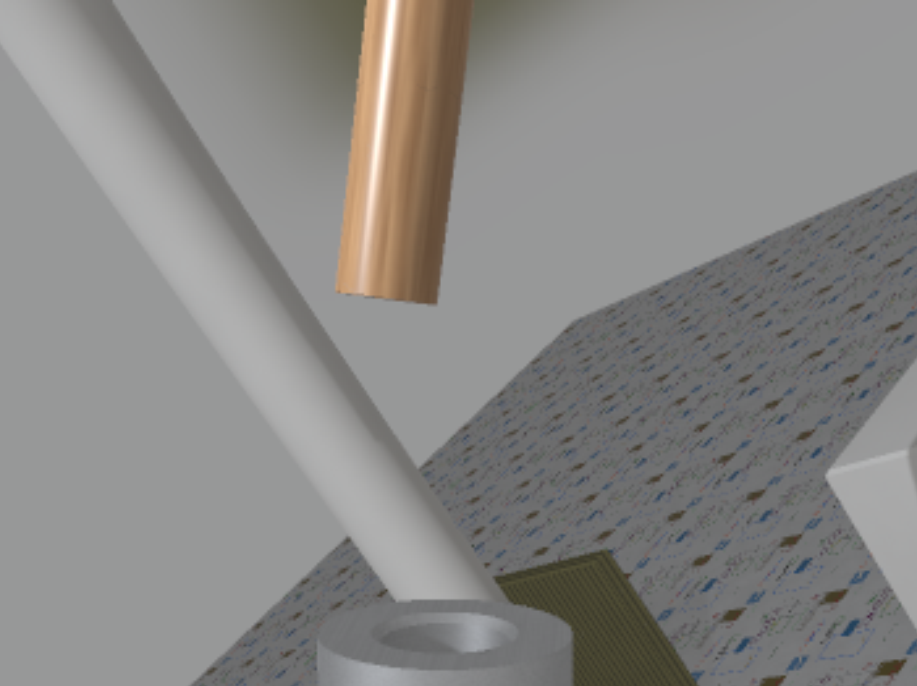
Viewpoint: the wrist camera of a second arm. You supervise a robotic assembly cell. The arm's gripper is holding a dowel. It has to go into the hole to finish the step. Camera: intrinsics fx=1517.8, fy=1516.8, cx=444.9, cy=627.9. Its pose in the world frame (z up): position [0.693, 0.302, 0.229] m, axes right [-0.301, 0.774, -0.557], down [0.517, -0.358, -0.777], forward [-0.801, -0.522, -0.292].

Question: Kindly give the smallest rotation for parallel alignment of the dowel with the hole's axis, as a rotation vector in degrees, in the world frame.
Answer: [5, 7, -2]

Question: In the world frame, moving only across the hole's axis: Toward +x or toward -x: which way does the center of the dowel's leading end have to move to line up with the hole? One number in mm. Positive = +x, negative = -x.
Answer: 1.1

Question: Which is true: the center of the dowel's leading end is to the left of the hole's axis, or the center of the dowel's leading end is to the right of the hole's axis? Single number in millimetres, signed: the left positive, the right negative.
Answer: 5.0

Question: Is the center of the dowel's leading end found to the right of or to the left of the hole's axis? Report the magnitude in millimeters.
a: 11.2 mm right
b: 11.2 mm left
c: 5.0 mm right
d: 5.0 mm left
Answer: d

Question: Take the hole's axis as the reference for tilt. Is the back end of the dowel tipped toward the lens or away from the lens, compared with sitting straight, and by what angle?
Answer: Away from the lens, 4.7°

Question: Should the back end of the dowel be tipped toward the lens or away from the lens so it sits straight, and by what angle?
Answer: Toward the lens, 4.7°

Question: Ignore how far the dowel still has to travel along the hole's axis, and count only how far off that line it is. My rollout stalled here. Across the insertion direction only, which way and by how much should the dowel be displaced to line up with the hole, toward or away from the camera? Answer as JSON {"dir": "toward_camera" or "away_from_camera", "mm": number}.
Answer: {"dir": "toward_camera", "mm": 3.0}

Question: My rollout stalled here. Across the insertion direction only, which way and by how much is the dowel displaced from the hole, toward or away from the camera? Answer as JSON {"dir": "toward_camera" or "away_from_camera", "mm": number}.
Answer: {"dir": "away_from_camera", "mm": 3.0}

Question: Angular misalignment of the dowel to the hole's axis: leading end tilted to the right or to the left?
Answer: left

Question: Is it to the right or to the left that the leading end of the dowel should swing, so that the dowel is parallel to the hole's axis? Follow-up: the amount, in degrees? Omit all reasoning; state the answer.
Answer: right, 7.5°

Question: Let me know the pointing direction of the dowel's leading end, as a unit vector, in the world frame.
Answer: [0.39, -0.55, -0.74]

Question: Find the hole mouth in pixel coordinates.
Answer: [444, 631]

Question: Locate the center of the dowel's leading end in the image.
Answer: [386, 298]

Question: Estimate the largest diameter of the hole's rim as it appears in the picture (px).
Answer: 129 px

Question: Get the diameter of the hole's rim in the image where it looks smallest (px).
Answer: 36 px

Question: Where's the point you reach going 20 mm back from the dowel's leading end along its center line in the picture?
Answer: [413, 63]

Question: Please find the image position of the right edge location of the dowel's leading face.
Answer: [437, 305]

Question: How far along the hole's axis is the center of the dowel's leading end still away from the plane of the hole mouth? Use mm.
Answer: 30.0 mm

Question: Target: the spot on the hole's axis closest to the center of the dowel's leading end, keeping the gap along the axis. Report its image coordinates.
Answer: [443, 300]

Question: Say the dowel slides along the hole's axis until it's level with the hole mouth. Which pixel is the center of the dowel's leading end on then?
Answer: [390, 623]

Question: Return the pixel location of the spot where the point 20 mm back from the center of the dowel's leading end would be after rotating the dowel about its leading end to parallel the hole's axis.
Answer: [382, 59]
